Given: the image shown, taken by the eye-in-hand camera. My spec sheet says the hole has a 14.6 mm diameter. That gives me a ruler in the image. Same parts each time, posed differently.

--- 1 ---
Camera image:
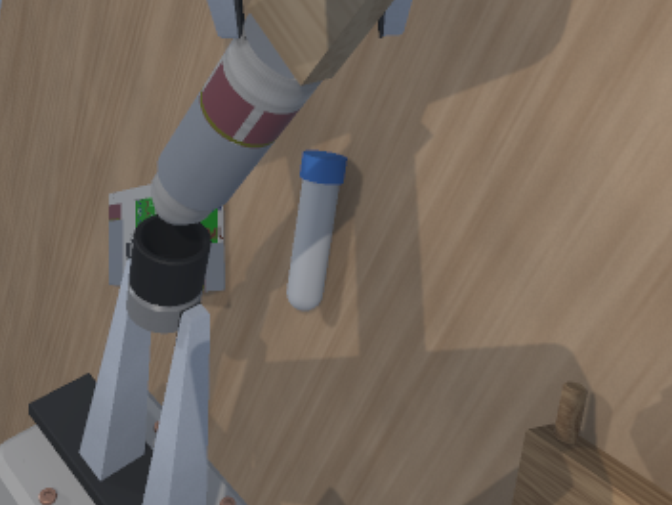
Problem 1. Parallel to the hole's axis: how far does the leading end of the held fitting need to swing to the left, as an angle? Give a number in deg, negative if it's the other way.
-16
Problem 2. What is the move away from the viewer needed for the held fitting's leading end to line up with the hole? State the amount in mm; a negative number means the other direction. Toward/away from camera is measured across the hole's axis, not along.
4
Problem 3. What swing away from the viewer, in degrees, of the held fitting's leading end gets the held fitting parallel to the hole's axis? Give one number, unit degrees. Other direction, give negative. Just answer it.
-16
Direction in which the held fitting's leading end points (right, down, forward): [-0.49, 0.56, 0.67]

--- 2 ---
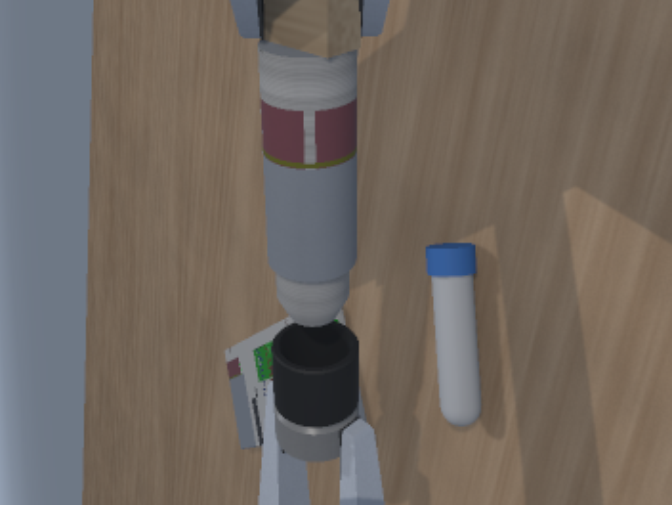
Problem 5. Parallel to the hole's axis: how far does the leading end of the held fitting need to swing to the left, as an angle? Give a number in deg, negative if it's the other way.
0
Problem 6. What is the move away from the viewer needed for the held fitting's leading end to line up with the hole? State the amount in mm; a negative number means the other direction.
0
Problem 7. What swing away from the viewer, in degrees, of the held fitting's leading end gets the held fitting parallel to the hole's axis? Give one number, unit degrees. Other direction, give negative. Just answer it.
0
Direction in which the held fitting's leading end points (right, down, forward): [0.01, 0.92, 0.39]
